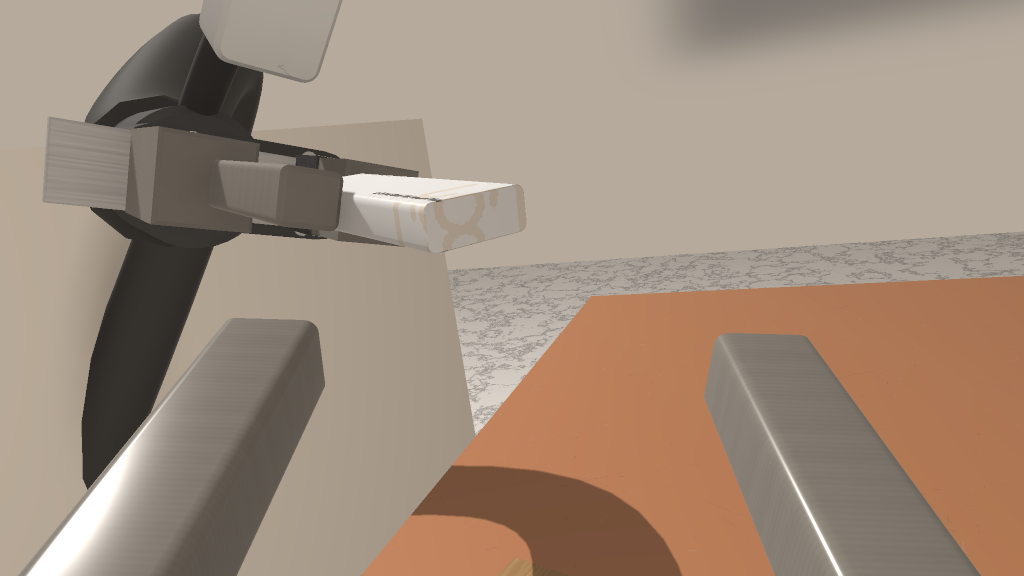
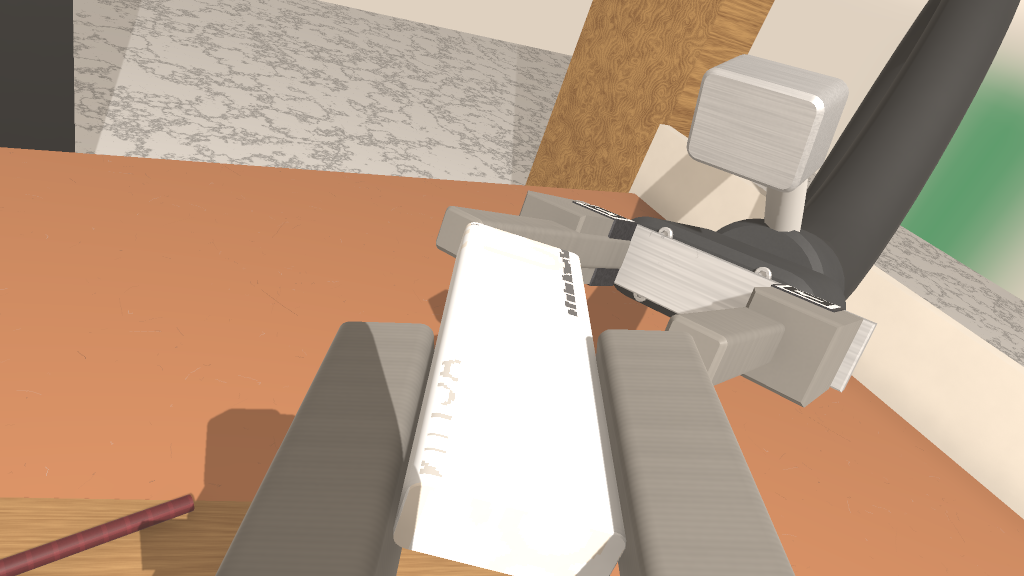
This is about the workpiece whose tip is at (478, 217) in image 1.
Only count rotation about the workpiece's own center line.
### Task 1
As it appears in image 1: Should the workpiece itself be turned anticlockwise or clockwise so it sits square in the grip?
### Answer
clockwise

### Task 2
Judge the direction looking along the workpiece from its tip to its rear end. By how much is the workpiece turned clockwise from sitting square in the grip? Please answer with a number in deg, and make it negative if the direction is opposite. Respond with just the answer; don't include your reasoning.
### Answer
-17.1
